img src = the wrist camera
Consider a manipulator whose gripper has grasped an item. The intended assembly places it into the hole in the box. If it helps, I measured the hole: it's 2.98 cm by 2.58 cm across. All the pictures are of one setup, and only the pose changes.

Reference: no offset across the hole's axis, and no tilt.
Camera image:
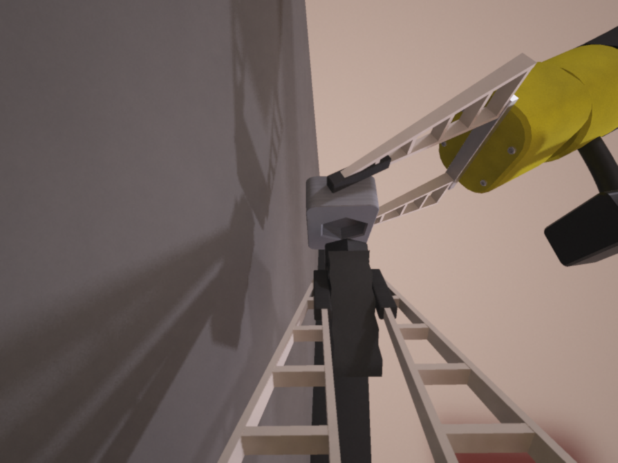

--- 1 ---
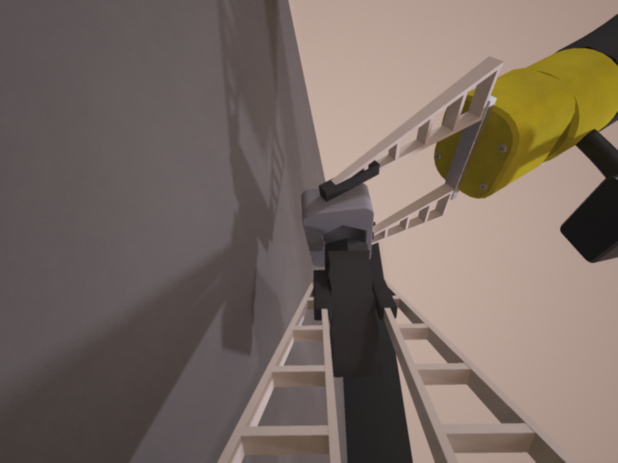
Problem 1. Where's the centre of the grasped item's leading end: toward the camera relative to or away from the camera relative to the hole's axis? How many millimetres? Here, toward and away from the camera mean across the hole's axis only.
Toward, 2.1 mm

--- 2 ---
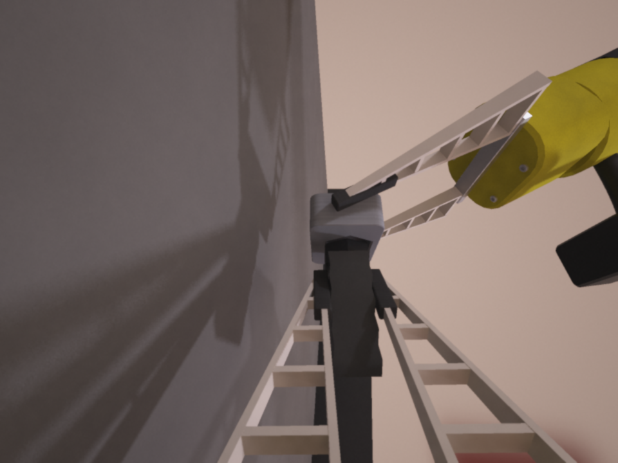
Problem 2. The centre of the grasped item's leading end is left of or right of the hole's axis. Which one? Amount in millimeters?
Left, 1.8 mm
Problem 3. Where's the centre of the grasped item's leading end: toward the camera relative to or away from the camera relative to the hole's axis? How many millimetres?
Toward, 2.1 mm

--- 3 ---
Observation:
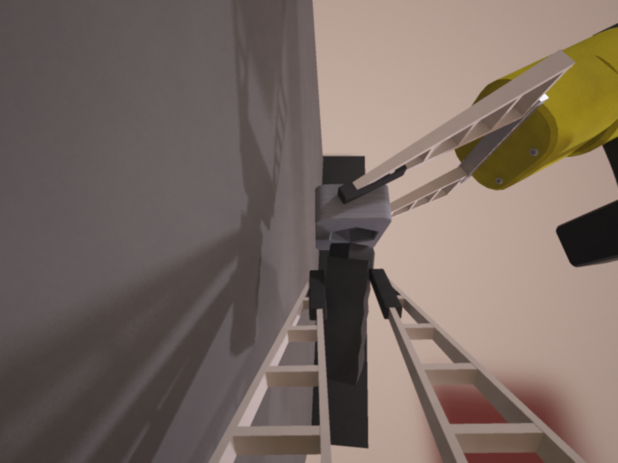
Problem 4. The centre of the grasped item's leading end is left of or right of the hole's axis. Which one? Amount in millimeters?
Left, 0.3 mm
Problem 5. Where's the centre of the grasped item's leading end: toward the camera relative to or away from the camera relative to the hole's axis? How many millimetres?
Toward, 2.6 mm

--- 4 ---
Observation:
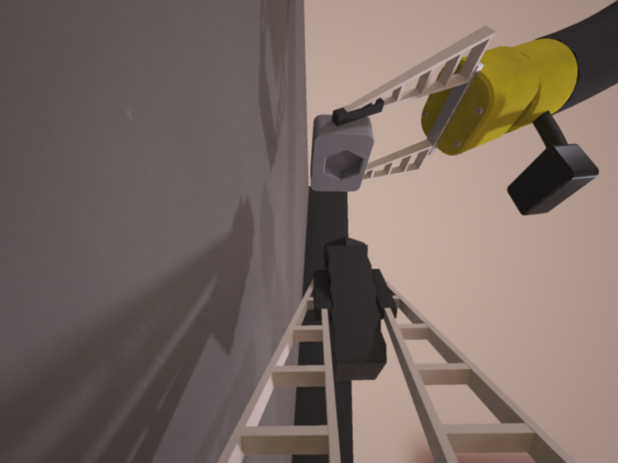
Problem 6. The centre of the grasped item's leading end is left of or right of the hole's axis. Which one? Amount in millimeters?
Left, 4.5 mm

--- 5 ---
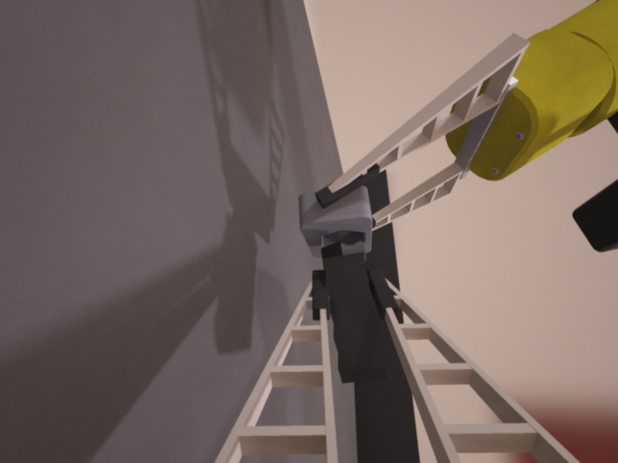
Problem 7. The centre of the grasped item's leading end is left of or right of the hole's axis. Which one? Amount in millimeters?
Left, 0.6 mm
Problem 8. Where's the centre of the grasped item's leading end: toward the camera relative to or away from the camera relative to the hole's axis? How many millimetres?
Toward, 5.4 mm

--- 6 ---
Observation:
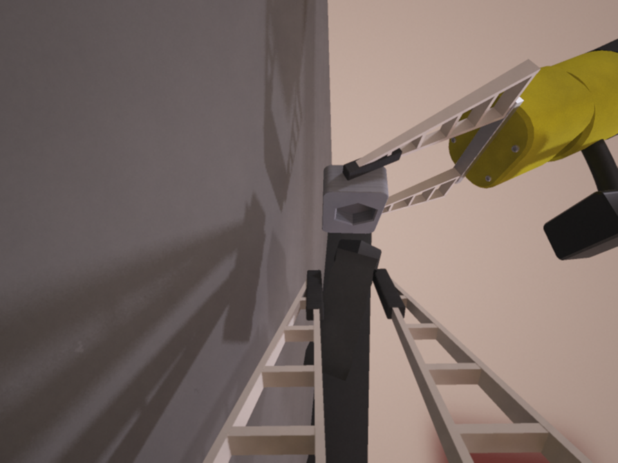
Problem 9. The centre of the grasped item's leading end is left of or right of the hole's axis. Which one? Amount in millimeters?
Right, 2.3 mm
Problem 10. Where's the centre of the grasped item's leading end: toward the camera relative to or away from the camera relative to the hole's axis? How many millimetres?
Toward, 14.4 mm

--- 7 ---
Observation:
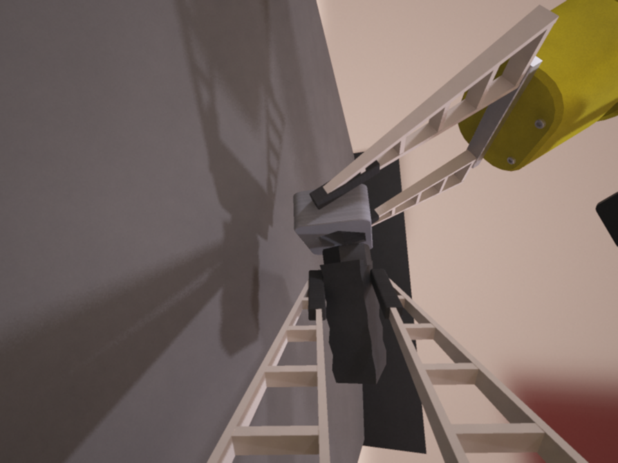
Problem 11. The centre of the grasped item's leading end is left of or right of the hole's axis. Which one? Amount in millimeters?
Right, 2.1 mm
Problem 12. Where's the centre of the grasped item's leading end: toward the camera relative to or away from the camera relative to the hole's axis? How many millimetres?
Away, 0.6 mm
